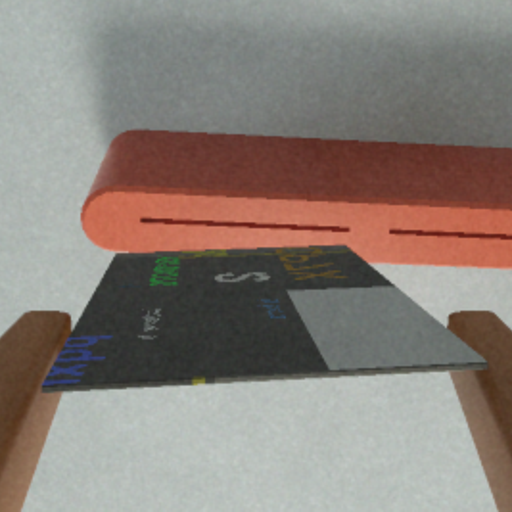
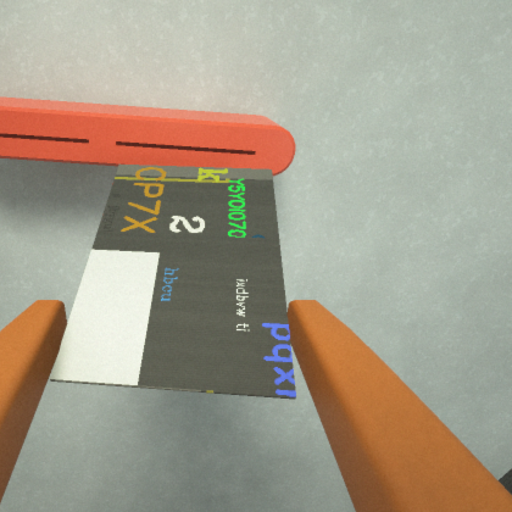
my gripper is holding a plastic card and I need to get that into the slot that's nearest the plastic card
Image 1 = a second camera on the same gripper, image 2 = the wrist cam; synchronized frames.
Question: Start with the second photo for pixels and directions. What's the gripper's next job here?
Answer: Tilt the plastic card's rear end 4° right and 21° up in the image, pivoting on its tip. Roll it 4° clockwise, as seen from its rear end. Shift the plastic card 3.2 mm left and 3.5 mm up in the image. Then push it straight in.
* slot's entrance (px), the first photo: [245, 225]
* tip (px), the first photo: [232, 250]
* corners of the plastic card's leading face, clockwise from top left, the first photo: [122, 252], [339, 244], [339, 248], [122, 256]
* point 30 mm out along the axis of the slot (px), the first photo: [246, 292]
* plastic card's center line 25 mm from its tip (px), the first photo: [239, 272]
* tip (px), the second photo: [194, 167]
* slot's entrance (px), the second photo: [185, 148]
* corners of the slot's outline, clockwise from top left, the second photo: [117, 141], [253, 150], [253, 154], [117, 145]
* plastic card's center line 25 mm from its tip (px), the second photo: [189, 212]
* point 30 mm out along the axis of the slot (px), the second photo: [185, 164]
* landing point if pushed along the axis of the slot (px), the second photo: [193, 157]
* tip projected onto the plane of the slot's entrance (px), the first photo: [233, 213]
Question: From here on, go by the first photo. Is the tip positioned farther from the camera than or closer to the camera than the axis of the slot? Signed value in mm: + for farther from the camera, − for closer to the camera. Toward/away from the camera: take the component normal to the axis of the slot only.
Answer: -3.4
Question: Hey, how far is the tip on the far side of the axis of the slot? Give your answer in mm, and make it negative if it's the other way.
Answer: -3.4
